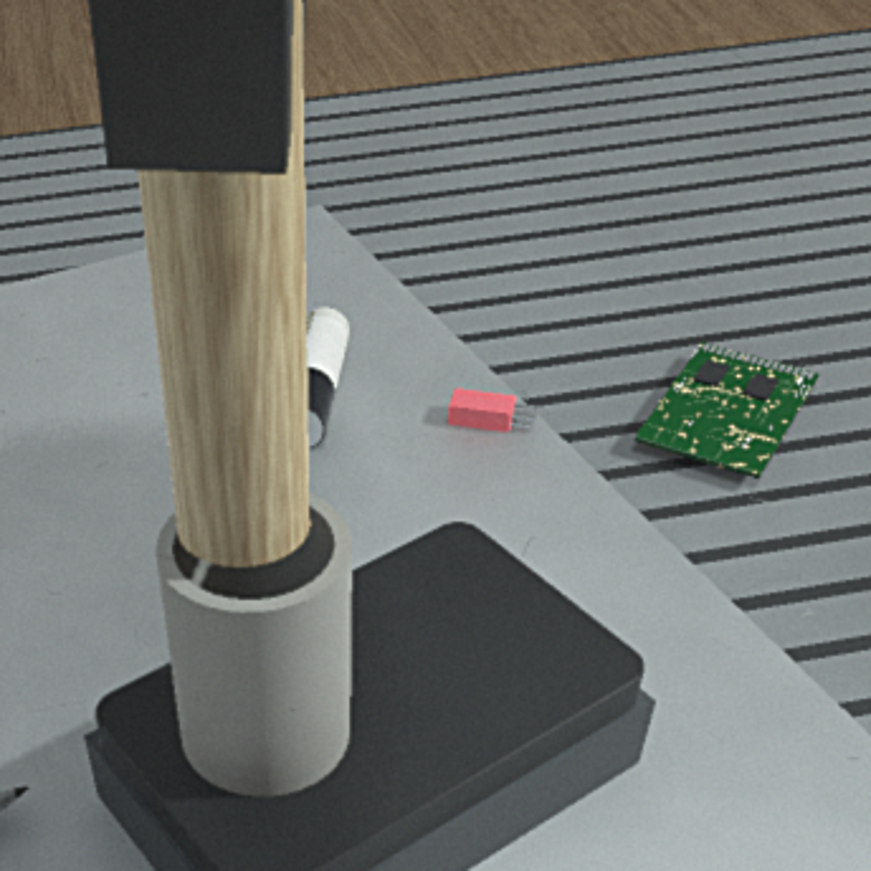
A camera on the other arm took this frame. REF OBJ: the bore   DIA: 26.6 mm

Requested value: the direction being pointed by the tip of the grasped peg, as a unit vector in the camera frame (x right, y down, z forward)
[0.04, 0.69, 0.72]
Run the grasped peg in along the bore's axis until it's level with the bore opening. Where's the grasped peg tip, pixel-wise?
[243, 534]
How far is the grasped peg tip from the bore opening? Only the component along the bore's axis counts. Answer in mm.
2 mm
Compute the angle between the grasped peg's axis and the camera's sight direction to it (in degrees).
52.5
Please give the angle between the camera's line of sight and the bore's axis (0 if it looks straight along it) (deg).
49.6
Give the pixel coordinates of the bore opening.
[253, 544]
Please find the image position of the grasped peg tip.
[243, 524]
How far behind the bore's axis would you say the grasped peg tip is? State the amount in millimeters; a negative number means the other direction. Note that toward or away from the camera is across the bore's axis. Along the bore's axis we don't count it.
3
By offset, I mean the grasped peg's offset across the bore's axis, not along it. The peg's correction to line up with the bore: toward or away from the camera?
Toward
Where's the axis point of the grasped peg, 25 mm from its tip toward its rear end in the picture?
[234, 390]
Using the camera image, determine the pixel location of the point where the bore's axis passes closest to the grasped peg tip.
[252, 534]
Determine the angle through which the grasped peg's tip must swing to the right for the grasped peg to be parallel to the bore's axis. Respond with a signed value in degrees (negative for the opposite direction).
0.4
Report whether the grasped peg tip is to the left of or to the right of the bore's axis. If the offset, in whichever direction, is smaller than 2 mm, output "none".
none
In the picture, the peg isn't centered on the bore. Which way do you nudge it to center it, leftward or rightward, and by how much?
Rightward, 1 mm
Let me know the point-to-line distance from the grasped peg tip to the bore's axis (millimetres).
3
